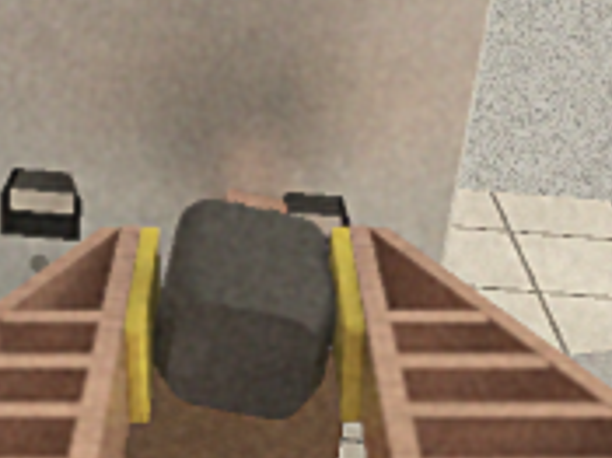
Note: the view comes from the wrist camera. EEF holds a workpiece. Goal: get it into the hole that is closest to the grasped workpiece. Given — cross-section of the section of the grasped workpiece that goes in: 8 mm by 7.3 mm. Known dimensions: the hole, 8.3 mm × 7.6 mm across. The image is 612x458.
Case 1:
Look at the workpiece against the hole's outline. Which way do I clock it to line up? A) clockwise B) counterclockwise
B
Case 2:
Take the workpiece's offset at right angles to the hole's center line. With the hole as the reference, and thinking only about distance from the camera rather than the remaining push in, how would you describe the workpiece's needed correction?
Further from the camera
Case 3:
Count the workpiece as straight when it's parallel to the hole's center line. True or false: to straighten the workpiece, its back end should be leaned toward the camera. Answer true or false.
false
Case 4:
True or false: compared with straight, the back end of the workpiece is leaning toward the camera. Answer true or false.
true
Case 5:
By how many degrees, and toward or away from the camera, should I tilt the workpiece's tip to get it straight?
8 degrees, toward the camera.
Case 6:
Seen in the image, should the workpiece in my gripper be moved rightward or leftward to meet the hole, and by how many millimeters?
Rightward, 6.3 mm
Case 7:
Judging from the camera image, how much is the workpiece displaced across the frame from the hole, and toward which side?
6.3 mm toward the left
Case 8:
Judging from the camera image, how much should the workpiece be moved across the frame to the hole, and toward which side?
6.3 mm toward the right
